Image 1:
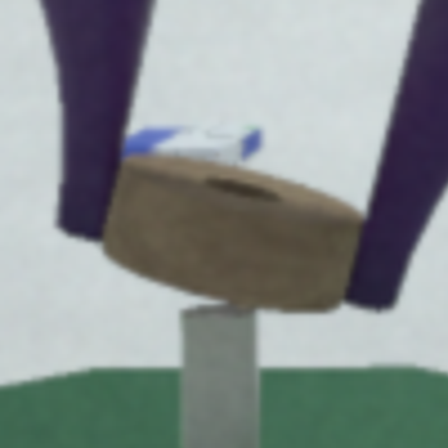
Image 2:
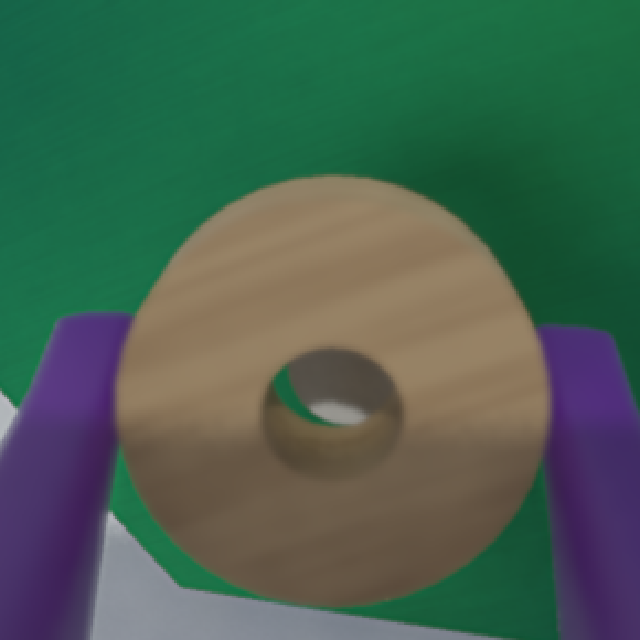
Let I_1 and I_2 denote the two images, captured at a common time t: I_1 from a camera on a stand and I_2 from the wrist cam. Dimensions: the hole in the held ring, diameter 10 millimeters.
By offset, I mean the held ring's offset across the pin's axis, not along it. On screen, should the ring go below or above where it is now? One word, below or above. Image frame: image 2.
below
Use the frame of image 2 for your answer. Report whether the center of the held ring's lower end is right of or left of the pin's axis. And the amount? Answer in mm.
0.2 mm right
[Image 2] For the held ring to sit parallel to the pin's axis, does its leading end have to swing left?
No
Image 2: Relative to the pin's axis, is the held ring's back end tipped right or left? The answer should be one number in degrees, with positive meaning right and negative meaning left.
14.7
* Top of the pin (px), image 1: [218, 311]
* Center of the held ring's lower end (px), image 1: [220, 277]
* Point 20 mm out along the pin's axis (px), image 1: [216, 149]
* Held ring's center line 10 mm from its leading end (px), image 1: [240, 199]
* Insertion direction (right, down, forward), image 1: [0.04, 0.96, 0.28]
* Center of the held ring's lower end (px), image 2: [333, 367]
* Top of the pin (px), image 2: [343, 369]
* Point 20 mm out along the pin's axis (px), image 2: [267, 457]
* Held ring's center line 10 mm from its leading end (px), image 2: [332, 409]
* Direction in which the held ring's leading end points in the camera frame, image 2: [-0.04, -0.47, 0.88]
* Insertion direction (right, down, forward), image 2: [0.22, -0.46, 0.86]
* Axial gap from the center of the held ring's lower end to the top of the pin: 3.9 mm
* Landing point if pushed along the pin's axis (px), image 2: [346, 353]
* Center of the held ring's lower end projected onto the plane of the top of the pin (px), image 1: [221, 309]
